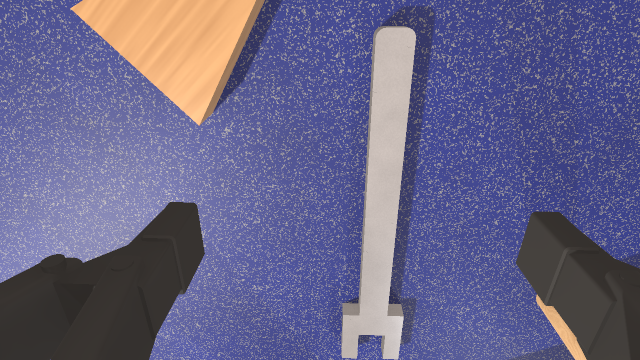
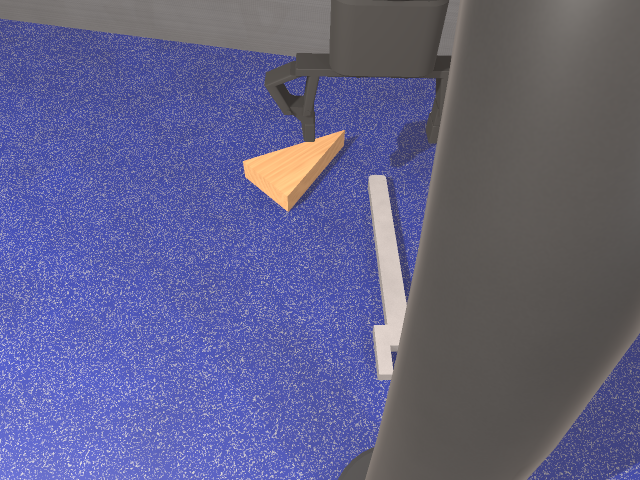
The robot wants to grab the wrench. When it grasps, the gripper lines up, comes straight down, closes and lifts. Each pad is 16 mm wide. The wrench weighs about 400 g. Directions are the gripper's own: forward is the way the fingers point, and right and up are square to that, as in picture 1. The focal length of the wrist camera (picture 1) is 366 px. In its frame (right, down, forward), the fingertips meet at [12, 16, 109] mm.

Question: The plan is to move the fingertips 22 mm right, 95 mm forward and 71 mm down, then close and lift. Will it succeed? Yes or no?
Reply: Yes

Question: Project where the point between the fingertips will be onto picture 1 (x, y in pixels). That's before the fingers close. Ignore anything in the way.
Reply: [379, 242]

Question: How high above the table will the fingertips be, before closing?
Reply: 7 mm
